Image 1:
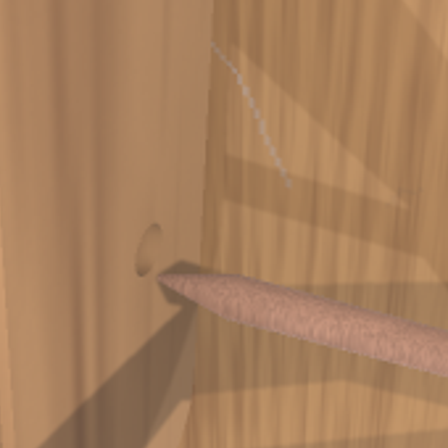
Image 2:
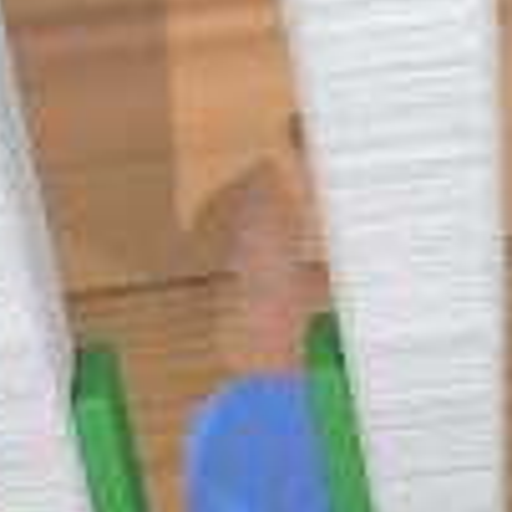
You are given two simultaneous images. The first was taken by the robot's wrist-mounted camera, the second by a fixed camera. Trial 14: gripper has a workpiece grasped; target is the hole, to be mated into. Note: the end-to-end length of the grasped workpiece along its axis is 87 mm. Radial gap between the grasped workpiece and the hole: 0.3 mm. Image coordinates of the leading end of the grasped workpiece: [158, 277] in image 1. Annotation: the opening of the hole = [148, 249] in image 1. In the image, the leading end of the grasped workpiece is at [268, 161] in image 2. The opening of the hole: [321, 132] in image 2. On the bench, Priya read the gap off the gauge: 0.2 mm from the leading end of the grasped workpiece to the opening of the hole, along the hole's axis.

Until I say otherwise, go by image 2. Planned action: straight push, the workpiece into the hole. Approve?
No. Move the workpiece 4 mm to the right and 2 mm nearer to the camera. Then push it straight in.

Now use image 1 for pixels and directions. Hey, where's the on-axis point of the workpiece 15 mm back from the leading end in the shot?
[316, 318]

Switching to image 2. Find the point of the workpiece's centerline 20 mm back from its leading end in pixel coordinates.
[270, 325]

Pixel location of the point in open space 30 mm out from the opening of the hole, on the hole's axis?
[328, 378]

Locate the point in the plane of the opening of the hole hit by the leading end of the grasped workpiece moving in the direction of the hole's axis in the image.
[268, 160]

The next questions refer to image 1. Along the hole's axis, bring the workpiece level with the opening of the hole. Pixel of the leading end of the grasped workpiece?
[157, 276]
